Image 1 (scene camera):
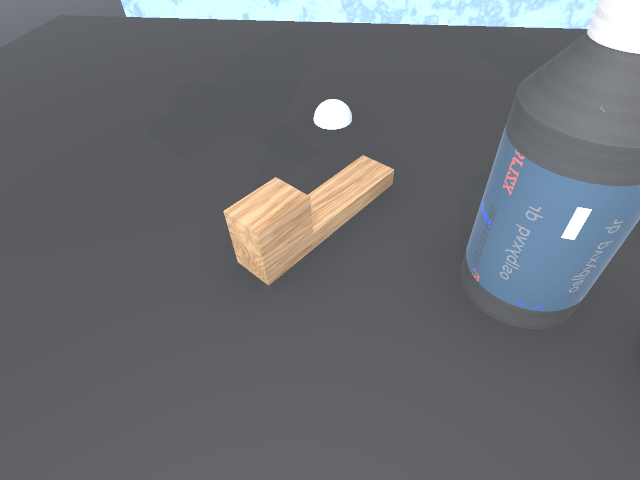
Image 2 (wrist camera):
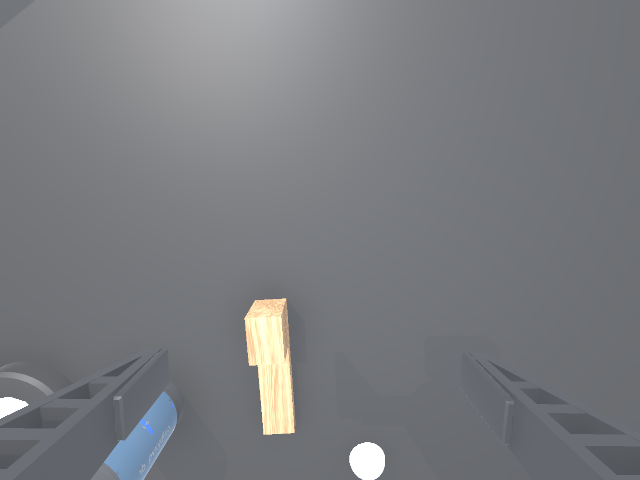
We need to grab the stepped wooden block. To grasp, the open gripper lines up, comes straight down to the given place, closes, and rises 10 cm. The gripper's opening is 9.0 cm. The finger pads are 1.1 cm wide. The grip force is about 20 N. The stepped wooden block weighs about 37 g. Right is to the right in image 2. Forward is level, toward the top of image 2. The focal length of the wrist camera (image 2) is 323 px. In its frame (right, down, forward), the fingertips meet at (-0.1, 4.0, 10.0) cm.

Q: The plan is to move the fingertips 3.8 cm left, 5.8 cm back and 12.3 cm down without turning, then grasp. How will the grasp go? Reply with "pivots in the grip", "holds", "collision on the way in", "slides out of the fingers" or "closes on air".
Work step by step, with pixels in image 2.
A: Open fingertips: (200, 351) and (327, 352)
Their height above the table: 4.5 cm
Way in: clear.
Between the pads: nothing. They close 0.5 cm short of it.
Answer: closes on air
